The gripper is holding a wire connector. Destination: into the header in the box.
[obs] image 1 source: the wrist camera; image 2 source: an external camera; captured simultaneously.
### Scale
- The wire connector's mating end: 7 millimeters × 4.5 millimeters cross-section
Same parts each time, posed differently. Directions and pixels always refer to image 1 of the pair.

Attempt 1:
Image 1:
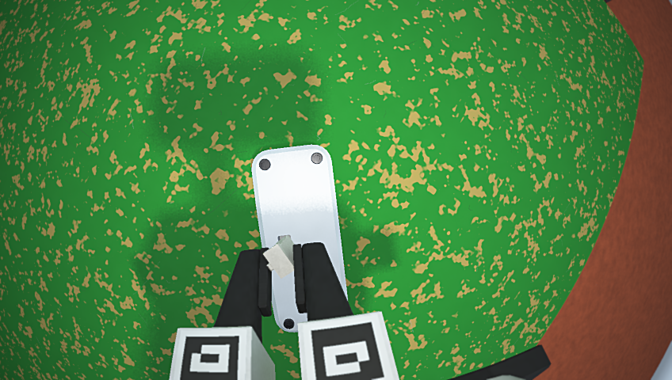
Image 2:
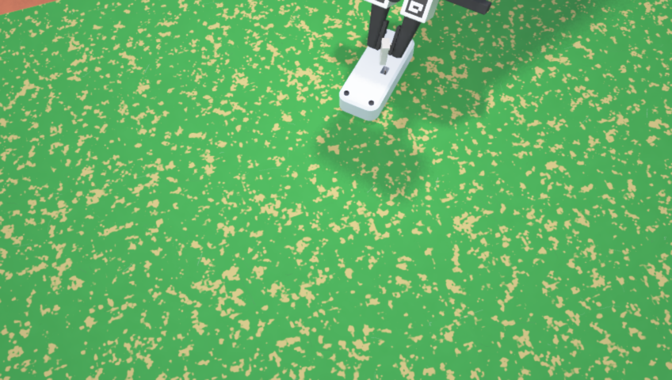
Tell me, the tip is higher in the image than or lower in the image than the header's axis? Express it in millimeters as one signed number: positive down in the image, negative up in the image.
-1.8

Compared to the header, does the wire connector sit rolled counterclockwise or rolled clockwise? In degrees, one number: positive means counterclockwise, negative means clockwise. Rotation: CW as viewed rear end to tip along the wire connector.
+28

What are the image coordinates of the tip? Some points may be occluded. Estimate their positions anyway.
[288, 246]

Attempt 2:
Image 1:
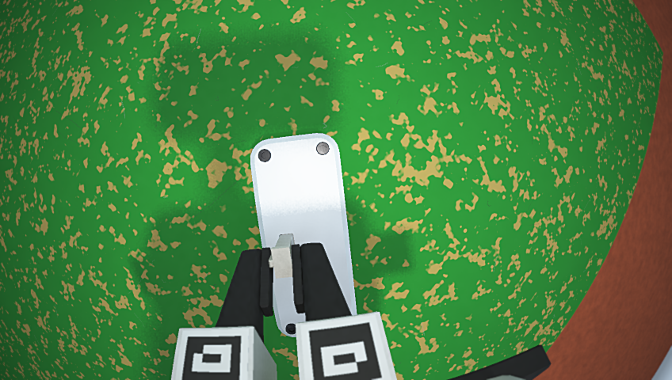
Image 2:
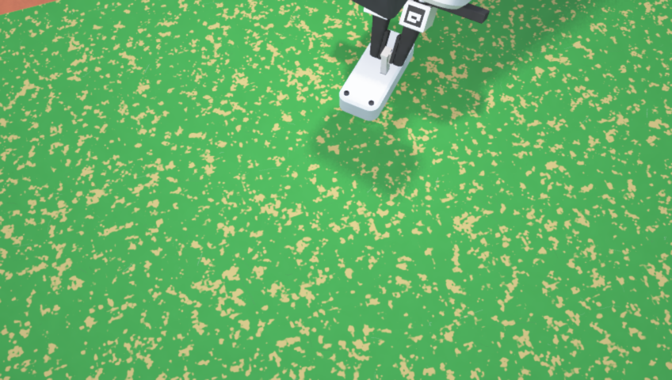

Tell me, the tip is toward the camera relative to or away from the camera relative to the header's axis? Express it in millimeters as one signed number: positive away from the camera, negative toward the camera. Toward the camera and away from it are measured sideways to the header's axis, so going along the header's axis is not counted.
-0.1

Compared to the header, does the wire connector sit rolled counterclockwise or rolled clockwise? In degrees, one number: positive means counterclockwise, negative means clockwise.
0

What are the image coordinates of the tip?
[287, 244]
